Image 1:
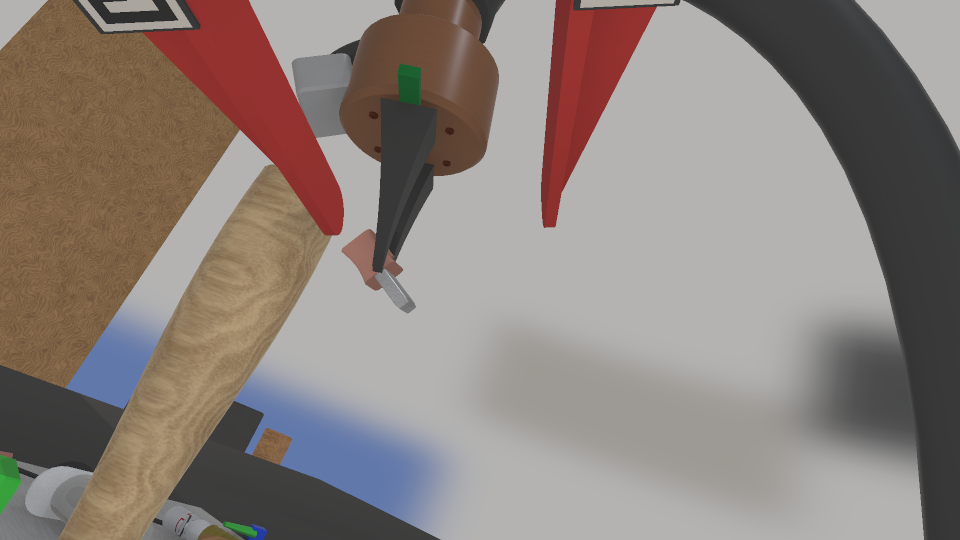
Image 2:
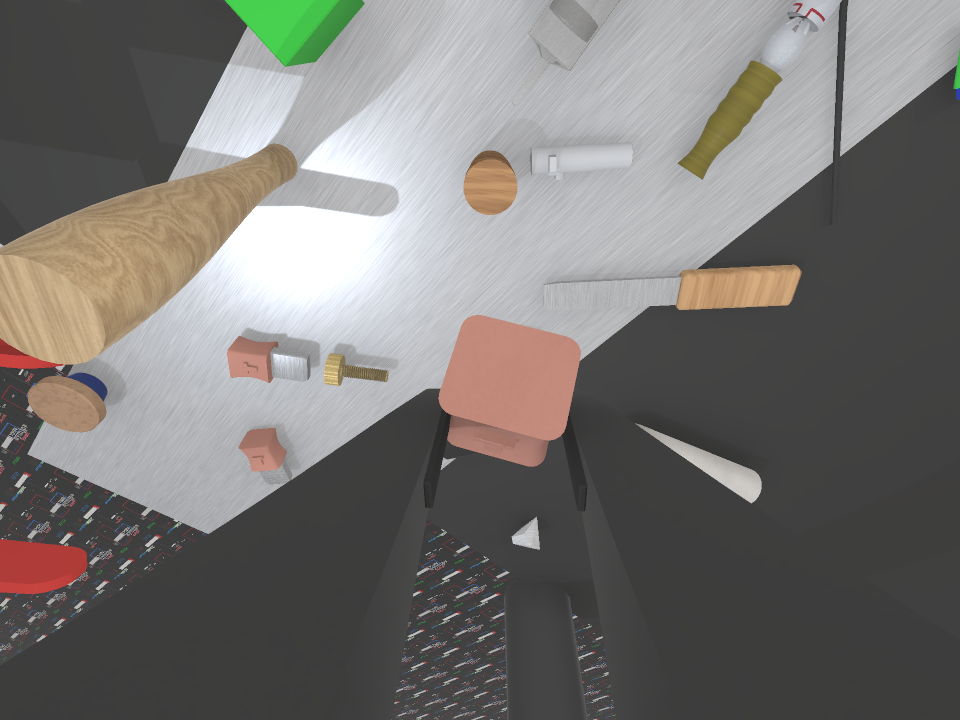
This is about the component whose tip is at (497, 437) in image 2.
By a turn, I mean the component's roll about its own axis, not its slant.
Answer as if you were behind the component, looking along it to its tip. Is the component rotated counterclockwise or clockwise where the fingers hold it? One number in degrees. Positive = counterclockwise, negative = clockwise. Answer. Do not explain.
-14
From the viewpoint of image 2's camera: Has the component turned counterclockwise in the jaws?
no
